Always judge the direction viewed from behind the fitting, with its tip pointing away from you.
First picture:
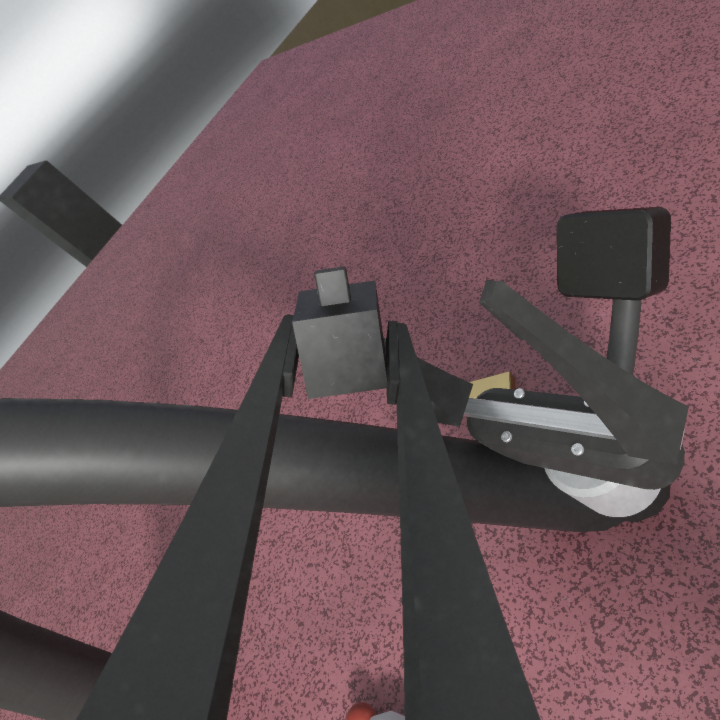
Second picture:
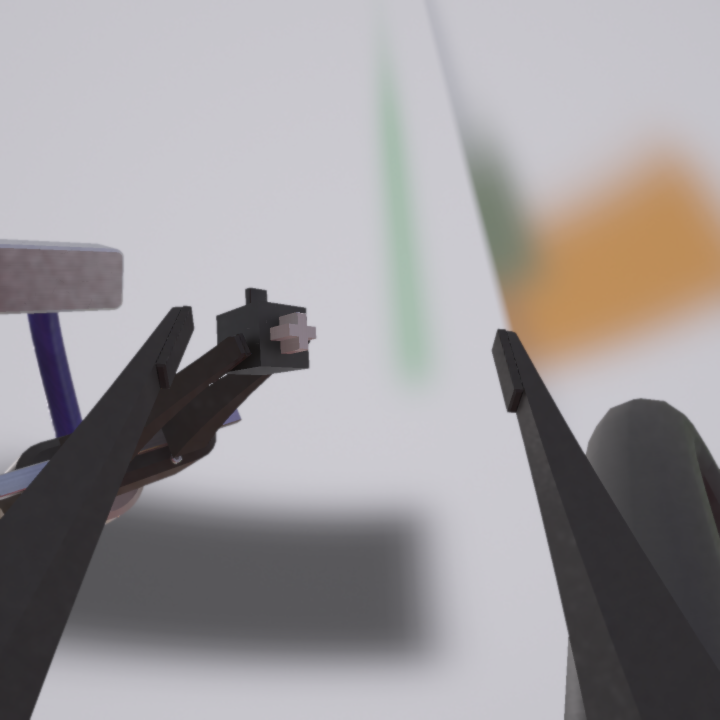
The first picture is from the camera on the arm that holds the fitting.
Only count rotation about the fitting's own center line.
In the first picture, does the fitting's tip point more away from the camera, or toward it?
Away
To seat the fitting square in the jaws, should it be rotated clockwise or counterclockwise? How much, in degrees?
Clockwise, 12.9 deg
